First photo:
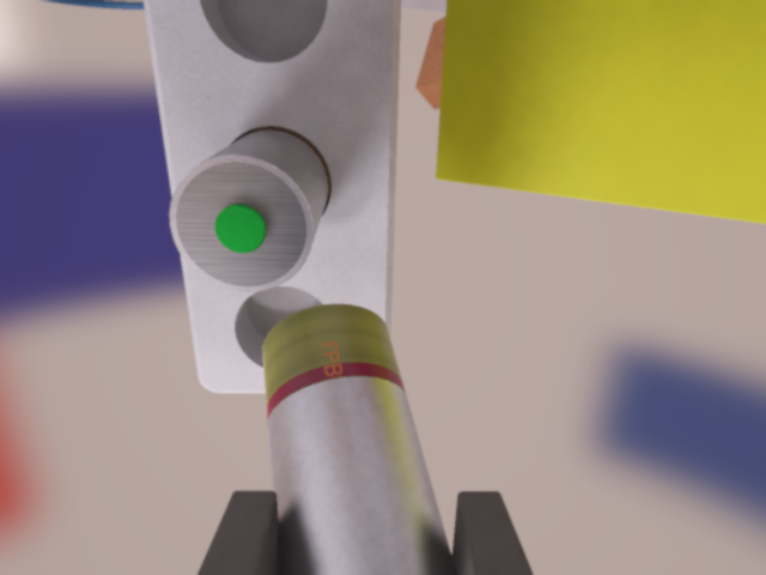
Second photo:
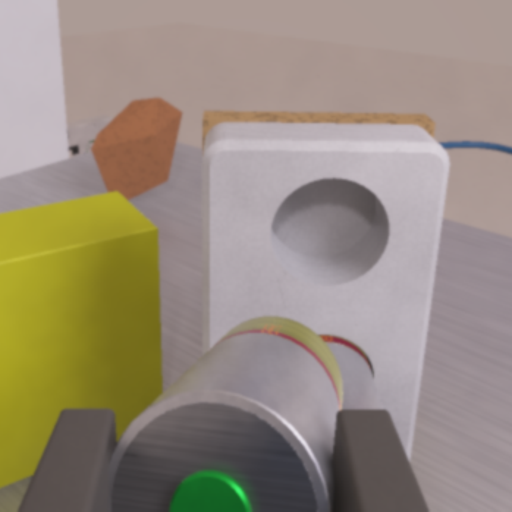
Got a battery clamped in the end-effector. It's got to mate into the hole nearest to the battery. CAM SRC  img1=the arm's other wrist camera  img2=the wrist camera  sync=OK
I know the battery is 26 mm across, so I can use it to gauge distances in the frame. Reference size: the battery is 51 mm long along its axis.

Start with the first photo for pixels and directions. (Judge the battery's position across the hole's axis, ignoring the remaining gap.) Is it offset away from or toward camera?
Toward
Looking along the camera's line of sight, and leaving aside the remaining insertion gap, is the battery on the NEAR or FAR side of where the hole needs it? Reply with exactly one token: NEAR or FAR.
NEAR
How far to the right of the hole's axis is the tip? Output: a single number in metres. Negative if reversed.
0.0103
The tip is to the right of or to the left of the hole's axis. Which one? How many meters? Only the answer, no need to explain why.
Right, 0.0103 m
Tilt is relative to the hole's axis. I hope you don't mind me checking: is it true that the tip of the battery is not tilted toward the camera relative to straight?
No
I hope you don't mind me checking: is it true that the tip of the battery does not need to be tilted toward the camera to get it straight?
Yes
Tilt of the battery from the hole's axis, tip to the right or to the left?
Left
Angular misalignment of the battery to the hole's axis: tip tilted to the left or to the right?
Left
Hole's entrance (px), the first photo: [284, 331]
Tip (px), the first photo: [326, 344]
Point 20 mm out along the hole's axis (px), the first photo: [271, 371]
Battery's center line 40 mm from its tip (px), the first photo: [363, 550]
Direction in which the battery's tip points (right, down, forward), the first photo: [-0.21, -0.72, 0.66]
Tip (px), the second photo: [273, 385]
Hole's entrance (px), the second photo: [330, 233]
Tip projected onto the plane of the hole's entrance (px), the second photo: [264, 292]
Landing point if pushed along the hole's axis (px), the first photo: [337, 280]
